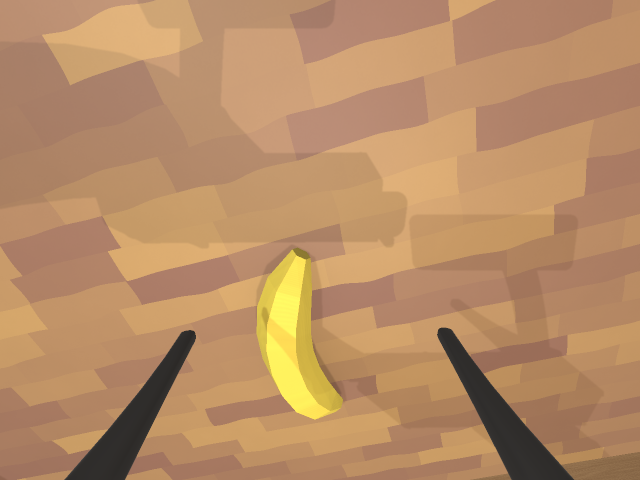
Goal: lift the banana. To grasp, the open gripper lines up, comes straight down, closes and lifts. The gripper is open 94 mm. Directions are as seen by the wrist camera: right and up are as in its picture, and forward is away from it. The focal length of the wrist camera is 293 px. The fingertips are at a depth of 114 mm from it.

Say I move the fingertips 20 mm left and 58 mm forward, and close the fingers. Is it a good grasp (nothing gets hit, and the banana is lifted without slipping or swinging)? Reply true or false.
true

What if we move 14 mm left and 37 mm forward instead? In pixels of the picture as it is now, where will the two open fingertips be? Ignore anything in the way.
(199, 311) and (382, 309)

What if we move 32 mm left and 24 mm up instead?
(114, 273) and (356, 271)
